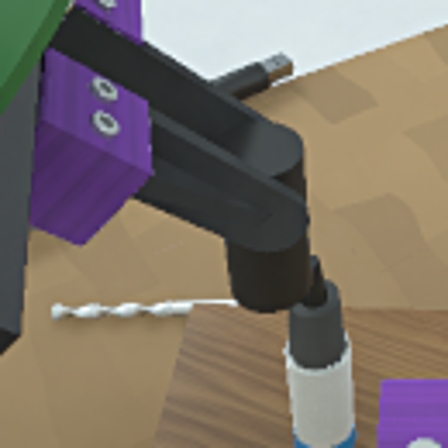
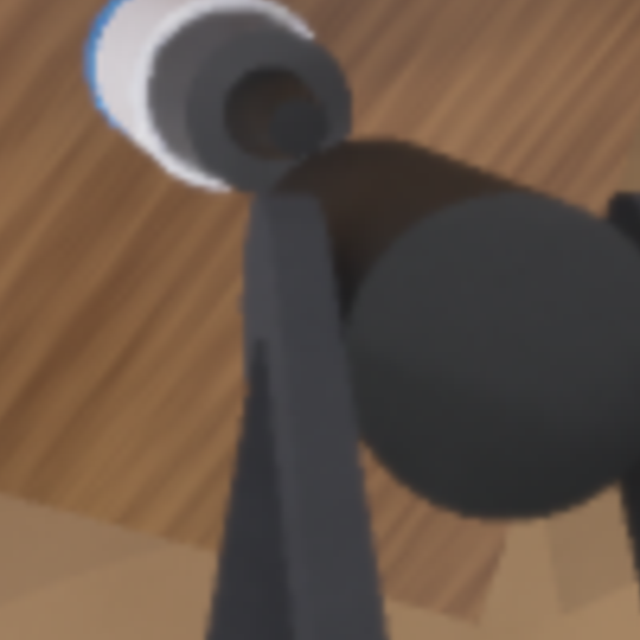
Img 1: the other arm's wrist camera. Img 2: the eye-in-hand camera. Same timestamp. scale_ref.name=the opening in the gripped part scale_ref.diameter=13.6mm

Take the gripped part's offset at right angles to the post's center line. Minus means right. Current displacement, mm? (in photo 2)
-5 mm
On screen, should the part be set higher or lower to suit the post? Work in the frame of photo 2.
higher
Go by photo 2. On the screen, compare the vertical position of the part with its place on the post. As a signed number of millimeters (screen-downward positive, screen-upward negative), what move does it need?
-8 mm
